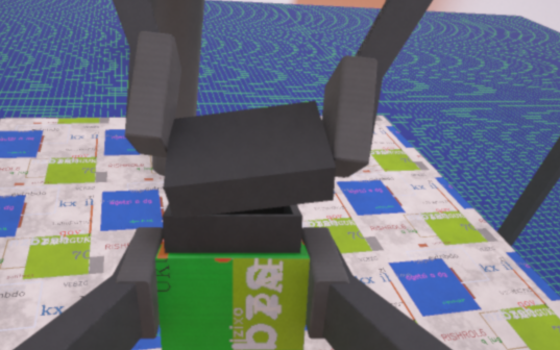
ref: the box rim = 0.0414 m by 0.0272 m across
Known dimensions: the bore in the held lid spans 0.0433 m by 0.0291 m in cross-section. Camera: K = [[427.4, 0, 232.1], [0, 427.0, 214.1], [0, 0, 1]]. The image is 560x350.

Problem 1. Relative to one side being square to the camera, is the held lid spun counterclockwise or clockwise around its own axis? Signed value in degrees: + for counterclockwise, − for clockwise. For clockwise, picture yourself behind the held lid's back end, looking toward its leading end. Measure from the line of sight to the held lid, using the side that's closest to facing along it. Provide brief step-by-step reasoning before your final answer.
Across its leading end, its midline runs from (176, 182) to (323, 164)
Square to the camera, that would run from (176, 183) to (323, 163)
So it's rolled about 2° clockwise
=> -2
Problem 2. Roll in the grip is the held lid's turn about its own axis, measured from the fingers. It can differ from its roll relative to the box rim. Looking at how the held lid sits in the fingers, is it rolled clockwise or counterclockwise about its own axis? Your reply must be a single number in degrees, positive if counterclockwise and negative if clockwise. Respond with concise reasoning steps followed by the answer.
Across its leading end, its midline runs from (176, 182) to (323, 164)
Square in the fingers, that would run from (177, 176) to (324, 170)
So it's rolled about 6° counterclockwise
=> +6
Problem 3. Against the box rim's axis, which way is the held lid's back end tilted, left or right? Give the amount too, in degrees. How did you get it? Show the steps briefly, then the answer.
Leading end at (249, 173)
10 mm back along its center line: (246, 148)
If it were straight, that would be at (249, 141)
The difference has a component of 4.0 px left
At about 3.37 px/mm, that's 4.0 / 3.37 = 1.2 mm
Its back end leans asin(1.2 / 10) = 7° that way, so its leading end points right
=> 7° left
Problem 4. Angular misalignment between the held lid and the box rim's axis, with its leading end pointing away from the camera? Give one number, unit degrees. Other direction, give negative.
+29
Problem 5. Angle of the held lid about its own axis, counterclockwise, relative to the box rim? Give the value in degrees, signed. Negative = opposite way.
0
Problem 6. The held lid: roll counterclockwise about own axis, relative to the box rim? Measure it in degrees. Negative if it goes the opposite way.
0
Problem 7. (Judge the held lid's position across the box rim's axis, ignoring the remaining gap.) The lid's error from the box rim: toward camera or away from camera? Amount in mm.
Toward camera, 3.1 mm.
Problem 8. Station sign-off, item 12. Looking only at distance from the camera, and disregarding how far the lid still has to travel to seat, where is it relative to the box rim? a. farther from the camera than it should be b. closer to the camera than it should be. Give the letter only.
b
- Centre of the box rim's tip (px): (232, 202)
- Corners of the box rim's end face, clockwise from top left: (174, 191), (290, 191), (302, 216), (162, 216)
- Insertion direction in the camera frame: [0.00, 0.95, 0.32]
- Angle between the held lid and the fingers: 55°
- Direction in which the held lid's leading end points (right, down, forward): [0.13, 0.67, 0.73]
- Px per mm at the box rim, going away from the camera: 0.9
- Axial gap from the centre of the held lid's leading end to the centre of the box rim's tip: 10.4 mm
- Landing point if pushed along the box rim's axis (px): (249, 205)
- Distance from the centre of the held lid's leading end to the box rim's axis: 6.1 mm
